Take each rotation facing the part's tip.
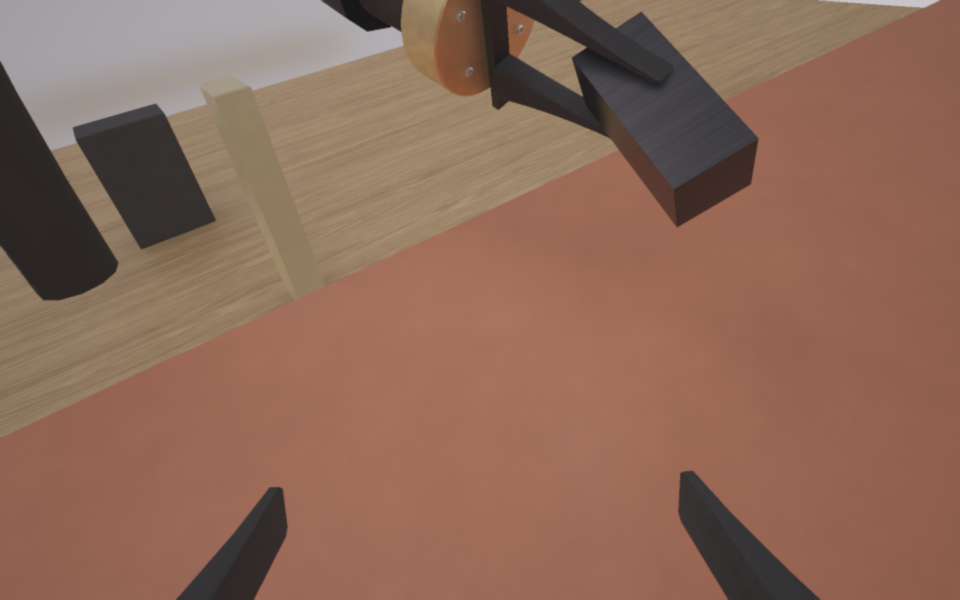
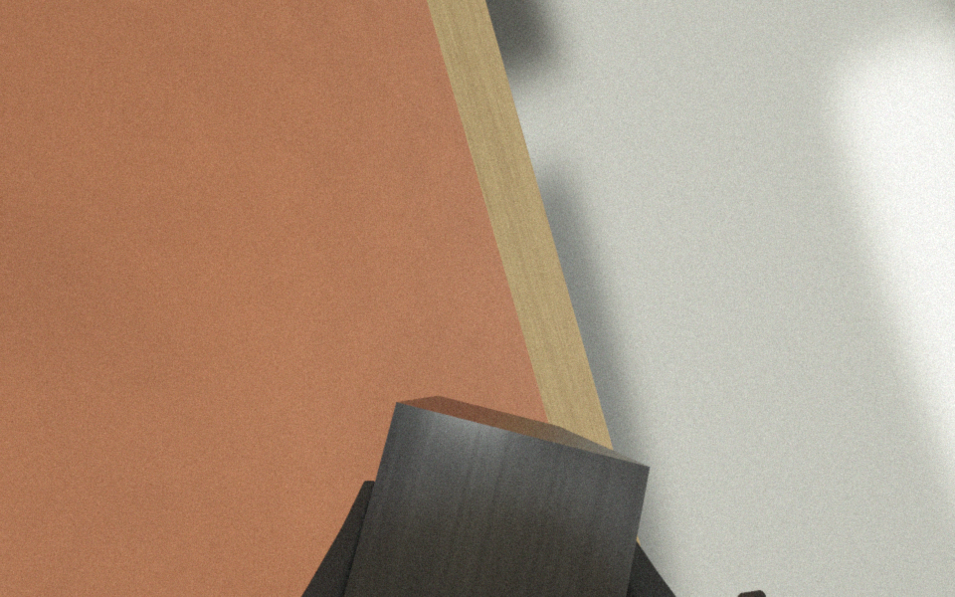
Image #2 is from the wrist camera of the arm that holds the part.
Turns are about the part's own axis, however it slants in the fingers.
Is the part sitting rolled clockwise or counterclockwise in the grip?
counterclockwise

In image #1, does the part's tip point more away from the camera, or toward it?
toward
